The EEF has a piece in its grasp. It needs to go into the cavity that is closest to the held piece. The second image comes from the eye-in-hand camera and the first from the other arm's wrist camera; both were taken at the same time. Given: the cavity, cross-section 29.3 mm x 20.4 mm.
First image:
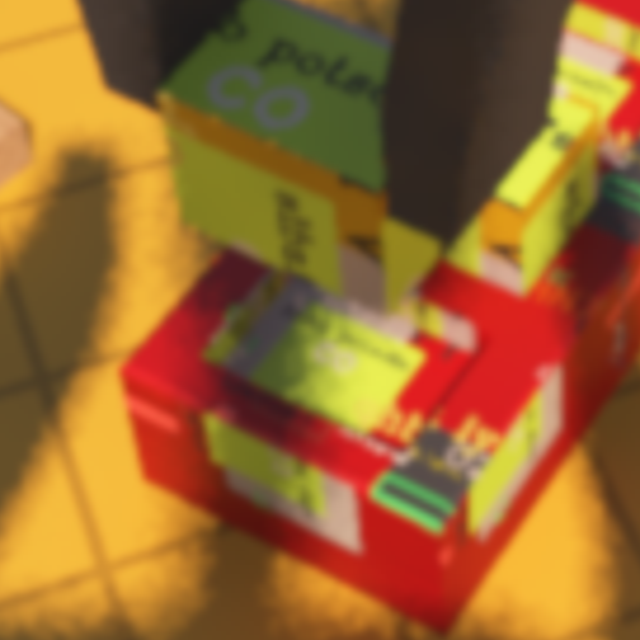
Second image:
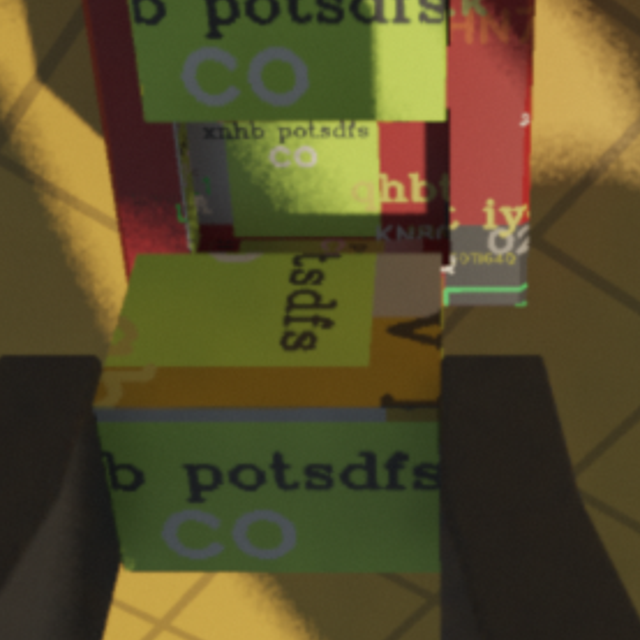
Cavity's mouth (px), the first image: (348, 346)
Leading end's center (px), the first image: (330, 212)
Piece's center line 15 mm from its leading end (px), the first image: (321, 124)
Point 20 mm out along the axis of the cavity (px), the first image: (337, 242)
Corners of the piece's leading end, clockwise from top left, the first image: (277, 113), (480, 203), (388, 320), (180, 222)
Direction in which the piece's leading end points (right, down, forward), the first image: [-0.01, 0.69, 0.72]
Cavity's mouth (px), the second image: (317, 190)
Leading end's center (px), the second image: (295, 335)
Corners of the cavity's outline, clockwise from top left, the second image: (173, 109), (450, 108), (451, 266), (193, 267)
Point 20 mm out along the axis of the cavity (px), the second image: (303, 299)
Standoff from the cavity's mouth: 0.0254 m
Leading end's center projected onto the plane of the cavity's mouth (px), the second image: (314, 192)
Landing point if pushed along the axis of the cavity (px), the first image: (344, 346)
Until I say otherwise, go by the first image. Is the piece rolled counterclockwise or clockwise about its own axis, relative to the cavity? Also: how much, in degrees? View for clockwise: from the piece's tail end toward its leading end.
0.0°
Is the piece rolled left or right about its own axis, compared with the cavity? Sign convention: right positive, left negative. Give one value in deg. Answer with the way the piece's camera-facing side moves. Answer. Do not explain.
0.0
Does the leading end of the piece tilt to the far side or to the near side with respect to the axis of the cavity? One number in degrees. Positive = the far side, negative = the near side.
0.0
